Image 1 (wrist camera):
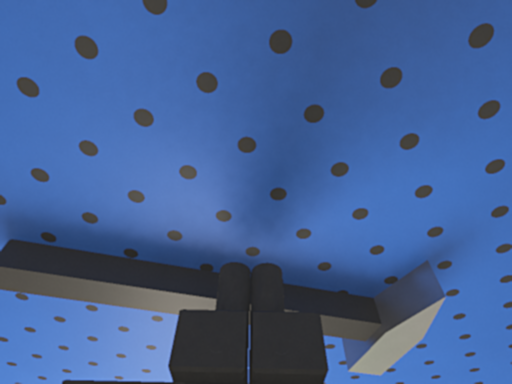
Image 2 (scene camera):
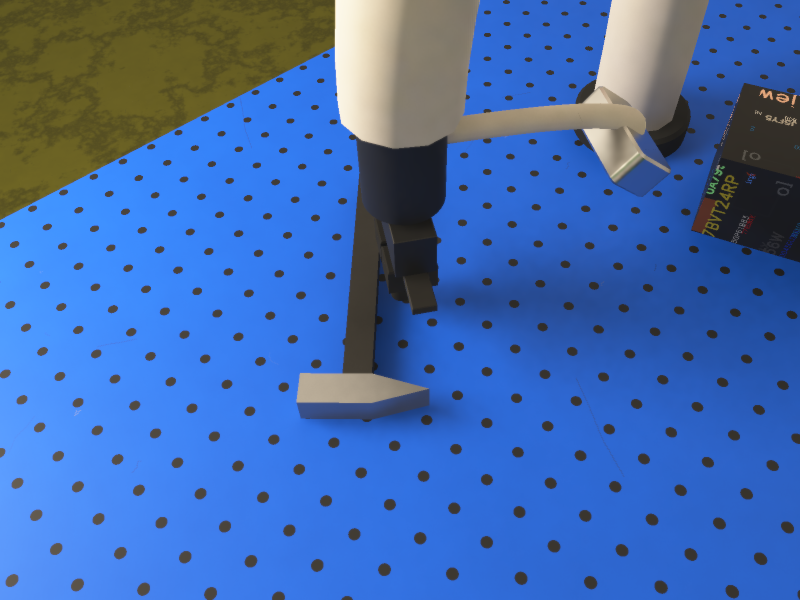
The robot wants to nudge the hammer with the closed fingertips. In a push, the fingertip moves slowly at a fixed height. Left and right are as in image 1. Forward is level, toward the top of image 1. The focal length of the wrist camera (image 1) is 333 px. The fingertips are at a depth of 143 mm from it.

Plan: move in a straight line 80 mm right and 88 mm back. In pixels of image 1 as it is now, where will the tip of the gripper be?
[387, 371]

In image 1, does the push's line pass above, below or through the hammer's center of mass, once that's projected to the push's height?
Below it

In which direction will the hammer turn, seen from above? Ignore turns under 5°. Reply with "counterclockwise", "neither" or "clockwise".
counterclockwise
